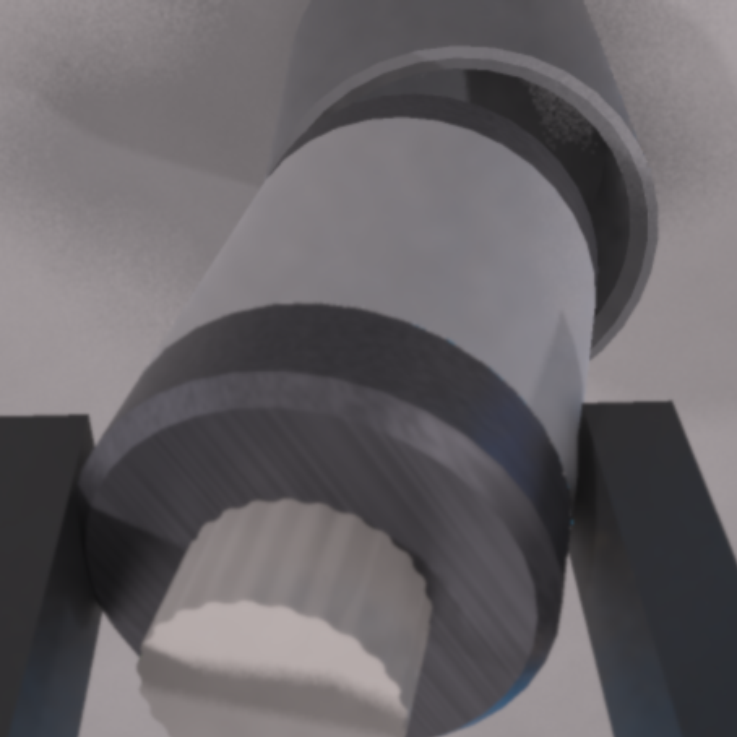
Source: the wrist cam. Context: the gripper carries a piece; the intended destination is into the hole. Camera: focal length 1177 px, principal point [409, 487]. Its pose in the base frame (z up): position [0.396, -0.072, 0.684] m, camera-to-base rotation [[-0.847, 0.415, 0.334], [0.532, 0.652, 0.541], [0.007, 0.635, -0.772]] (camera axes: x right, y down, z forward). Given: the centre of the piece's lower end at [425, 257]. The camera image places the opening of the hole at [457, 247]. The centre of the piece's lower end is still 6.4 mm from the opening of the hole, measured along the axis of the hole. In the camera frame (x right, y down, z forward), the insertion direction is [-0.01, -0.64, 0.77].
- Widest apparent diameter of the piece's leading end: 311 px
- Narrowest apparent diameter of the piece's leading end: 277 px
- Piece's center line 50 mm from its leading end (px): [340, 500]
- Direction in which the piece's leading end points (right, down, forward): [0.17, -0.62, 0.77]
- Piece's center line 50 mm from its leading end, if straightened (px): [434, 511]
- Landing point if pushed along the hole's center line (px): [424, 234]
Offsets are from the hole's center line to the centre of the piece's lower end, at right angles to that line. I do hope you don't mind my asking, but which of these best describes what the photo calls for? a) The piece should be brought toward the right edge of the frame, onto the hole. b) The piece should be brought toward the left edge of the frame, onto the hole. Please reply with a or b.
a
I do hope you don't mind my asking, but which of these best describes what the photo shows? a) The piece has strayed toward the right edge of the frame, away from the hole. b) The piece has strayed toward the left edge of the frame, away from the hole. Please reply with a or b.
b
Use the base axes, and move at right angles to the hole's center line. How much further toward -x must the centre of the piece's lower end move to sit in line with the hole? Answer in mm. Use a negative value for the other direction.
+2.6
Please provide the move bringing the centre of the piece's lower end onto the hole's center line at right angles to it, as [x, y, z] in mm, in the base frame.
[-2.6, 4.0, 0.0]
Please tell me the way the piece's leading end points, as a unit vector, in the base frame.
[-0.15, 0.11, -0.98]
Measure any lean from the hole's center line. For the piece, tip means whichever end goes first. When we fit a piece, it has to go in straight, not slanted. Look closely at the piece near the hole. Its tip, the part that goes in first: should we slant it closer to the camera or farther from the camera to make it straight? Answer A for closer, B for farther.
A
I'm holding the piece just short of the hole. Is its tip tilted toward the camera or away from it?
Away from the camera.
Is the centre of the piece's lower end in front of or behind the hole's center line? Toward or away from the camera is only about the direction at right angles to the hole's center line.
In front
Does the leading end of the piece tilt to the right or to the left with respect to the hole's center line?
Right
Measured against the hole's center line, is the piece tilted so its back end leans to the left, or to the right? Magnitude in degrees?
Left, 10°
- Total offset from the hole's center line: 4.8 mm
